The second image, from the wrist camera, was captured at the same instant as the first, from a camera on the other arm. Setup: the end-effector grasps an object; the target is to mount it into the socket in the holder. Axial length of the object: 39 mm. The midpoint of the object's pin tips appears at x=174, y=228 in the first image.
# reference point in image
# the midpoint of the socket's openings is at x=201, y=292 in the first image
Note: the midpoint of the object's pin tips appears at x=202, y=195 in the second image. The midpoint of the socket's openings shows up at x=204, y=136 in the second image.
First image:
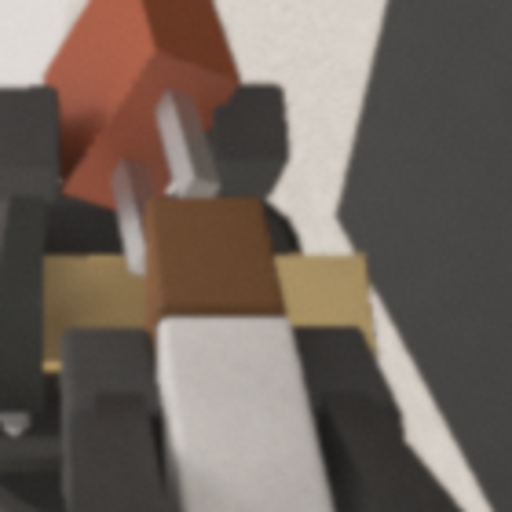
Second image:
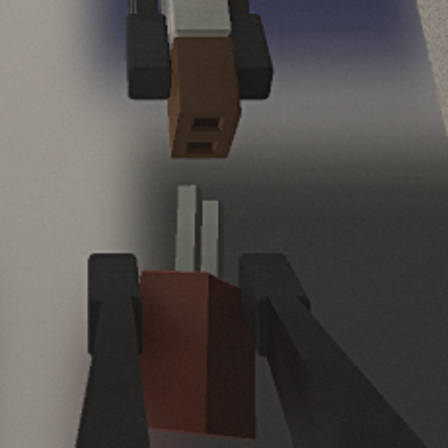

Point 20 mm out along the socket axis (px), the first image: x=183, y=179
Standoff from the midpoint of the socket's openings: 13 mm

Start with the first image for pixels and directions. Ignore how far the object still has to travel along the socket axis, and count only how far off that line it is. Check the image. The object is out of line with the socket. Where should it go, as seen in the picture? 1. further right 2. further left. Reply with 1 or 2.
1
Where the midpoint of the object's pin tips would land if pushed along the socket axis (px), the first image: x=185, y=303

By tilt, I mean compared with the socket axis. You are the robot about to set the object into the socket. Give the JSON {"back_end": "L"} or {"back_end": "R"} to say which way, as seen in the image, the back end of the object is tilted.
{"back_end": "L"}

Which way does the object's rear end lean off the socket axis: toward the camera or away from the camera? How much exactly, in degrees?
8° toward

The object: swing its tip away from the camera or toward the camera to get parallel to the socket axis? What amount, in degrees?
8° toward
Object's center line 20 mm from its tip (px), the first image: x=145, y=114

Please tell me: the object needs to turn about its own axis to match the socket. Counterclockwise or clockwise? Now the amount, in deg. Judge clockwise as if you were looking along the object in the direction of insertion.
27° clockwise
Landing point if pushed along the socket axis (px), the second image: x=196, y=133
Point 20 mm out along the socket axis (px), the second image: x=213, y=236

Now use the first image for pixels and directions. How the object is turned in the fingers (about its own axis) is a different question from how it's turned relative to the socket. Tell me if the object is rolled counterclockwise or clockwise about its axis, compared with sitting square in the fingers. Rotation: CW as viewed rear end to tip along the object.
Counterclockwise
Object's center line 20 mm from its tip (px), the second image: x=199, y=308
